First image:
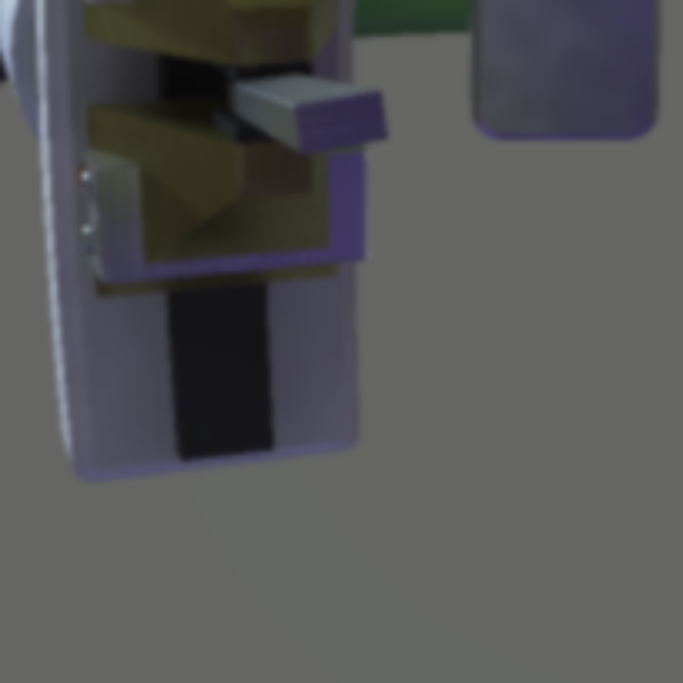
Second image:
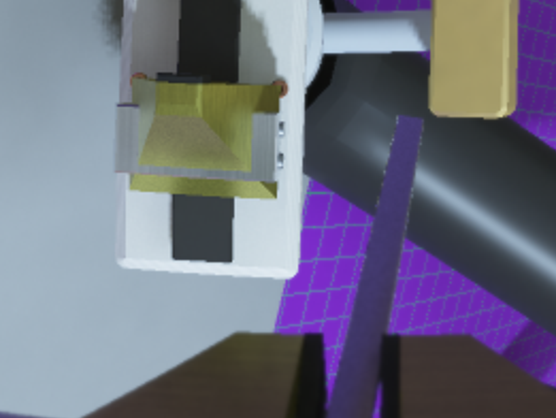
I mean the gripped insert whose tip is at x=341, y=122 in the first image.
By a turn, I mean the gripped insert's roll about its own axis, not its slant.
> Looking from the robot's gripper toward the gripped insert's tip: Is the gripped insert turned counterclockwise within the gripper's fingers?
No

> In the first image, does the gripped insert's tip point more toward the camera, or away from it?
Toward
